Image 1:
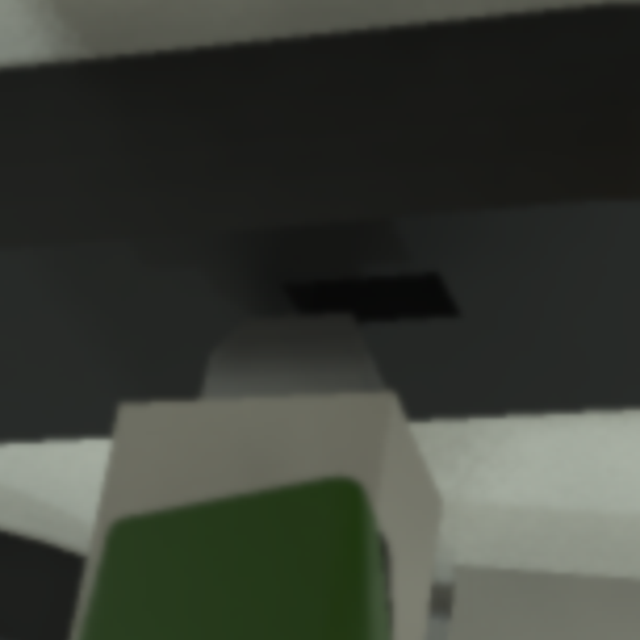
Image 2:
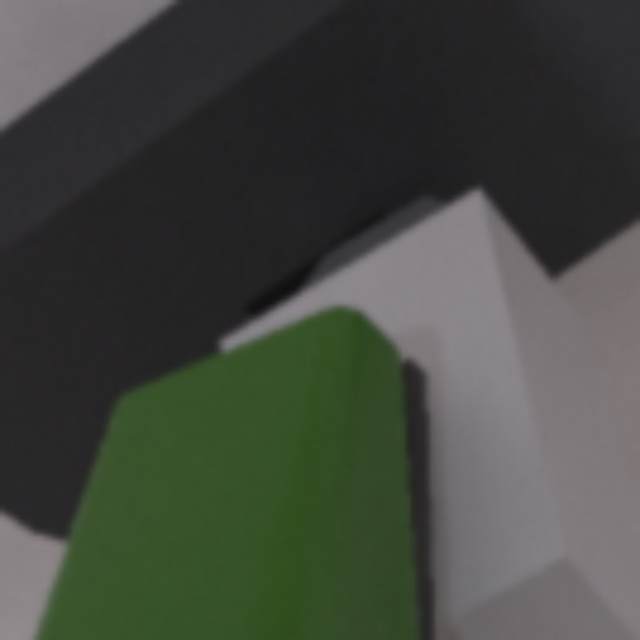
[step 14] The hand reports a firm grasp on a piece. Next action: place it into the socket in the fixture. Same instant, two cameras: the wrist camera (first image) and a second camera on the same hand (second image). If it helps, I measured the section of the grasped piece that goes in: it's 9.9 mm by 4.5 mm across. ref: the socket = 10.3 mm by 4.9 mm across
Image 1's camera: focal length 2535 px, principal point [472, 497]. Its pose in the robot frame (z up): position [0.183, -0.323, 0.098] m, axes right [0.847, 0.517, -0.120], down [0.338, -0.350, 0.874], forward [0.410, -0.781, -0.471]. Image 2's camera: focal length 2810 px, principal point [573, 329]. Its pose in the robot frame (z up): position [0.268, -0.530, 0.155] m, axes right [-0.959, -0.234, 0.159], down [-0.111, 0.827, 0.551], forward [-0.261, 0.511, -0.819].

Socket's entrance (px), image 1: [371, 300]
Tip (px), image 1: [304, 331]
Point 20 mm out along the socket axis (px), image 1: [323, 589]
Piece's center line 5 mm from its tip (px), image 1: [293, 397]
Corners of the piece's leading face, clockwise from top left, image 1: [244, 319], [351, 313], [364, 343], [259, 348]
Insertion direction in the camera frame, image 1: [0.12, -0.87, 0.47]
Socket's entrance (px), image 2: [336, 286]
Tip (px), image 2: [390, 243]
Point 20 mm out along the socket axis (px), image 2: [370, 488]
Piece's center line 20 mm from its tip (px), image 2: [430, 460]
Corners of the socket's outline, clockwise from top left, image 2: [241, 308], [380, 210], [430, 264], [293, 360]
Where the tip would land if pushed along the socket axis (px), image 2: [387, 232]
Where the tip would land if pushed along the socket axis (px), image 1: [307, 313]
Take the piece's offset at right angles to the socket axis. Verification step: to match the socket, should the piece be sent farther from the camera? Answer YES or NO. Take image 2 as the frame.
YES
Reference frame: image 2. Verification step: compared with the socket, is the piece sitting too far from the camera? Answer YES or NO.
NO
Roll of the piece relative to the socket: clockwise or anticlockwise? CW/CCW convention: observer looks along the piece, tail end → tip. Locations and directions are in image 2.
Clockwise
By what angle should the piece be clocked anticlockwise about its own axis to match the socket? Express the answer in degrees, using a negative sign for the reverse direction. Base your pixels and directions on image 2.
4
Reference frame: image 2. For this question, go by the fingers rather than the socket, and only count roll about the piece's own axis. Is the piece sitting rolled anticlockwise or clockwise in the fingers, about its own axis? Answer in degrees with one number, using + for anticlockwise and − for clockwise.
-1
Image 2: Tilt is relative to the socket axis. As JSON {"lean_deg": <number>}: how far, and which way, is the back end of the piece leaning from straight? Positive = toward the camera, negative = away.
{"lean_deg": -3}
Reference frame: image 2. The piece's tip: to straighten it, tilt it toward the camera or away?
Away, by 3°.
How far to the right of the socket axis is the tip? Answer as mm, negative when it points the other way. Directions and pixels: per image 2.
4
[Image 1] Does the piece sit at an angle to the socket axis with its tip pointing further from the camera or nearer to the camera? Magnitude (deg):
Further, 3°
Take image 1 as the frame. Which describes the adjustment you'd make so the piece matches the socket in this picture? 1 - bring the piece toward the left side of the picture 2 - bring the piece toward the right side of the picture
2
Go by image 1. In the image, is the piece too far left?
Yes
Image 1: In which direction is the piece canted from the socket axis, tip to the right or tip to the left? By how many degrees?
Left, 1°
